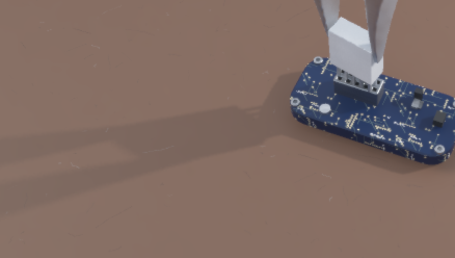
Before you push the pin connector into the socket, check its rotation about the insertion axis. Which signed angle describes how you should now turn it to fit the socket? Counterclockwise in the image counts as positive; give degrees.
+13°

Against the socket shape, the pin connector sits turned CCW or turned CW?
CW

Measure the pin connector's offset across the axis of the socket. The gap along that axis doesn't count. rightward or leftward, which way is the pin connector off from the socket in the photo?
leftward

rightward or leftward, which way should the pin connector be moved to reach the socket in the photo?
rightward

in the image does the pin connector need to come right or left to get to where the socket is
right
